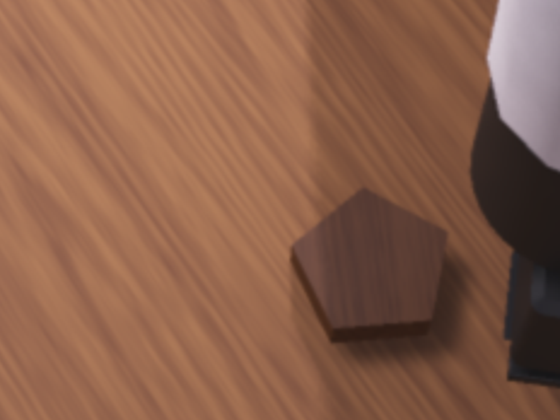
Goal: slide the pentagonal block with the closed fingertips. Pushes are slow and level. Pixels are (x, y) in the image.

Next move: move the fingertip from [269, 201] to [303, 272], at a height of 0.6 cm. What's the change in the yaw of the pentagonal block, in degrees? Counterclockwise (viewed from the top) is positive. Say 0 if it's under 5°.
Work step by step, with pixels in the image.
In the image, it goes mostly down.
The center of mass is at [371, 269].
The push's line passes left of the center of mass.
Pushing down, left of the center of mass, turns it counterclockwise.
Answer: 27
